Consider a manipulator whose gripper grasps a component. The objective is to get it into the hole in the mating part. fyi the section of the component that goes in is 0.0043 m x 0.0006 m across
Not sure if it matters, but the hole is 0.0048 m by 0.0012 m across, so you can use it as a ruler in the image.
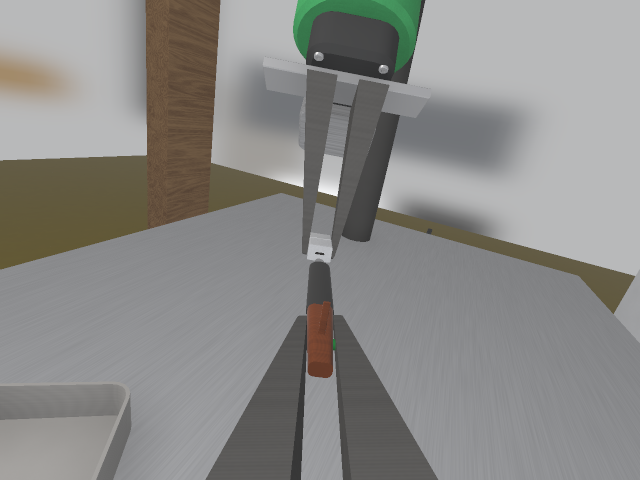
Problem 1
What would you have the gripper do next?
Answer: It's lined up and straight, so slide it straight in.
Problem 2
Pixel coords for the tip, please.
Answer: (319, 258)
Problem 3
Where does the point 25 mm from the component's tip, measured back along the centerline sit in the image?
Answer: (319, 280)
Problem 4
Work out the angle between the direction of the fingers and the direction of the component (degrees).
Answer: 0.3
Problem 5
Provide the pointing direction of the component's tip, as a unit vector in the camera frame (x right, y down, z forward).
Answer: [0.00, -0.28, 0.96]
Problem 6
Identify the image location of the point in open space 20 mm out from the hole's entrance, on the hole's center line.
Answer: (319, 268)
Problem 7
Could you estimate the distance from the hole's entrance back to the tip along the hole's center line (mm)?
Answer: 8
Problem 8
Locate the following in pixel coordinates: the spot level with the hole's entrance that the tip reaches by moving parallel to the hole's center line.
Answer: (319, 253)
